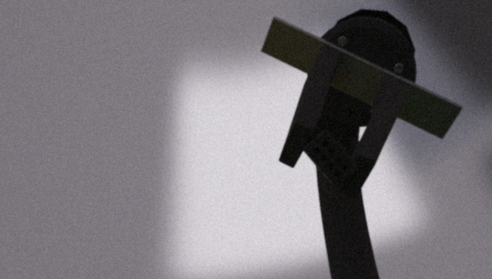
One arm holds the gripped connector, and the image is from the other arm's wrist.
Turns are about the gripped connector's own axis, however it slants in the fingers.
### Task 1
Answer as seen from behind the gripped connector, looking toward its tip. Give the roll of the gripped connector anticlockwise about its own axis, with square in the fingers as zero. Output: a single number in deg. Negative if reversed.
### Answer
24

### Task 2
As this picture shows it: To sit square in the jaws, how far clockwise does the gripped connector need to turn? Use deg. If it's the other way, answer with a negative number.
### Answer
-24

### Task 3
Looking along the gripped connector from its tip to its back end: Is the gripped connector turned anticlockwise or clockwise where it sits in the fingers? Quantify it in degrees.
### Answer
24° clockwise

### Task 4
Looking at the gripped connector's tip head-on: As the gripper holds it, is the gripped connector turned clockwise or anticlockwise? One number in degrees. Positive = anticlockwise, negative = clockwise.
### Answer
-24
